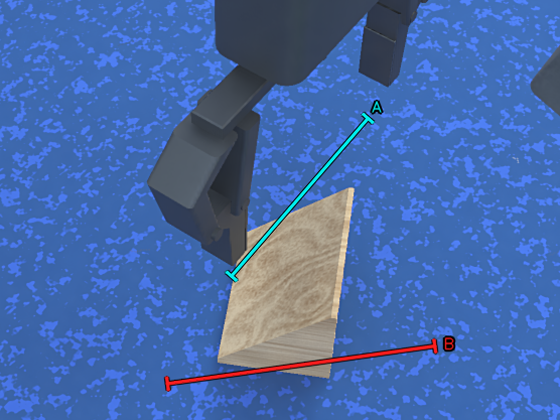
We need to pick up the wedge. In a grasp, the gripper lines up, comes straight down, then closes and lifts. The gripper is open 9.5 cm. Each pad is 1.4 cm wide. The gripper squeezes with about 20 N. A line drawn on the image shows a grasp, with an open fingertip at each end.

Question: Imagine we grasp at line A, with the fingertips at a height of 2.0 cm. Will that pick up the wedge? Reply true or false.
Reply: false
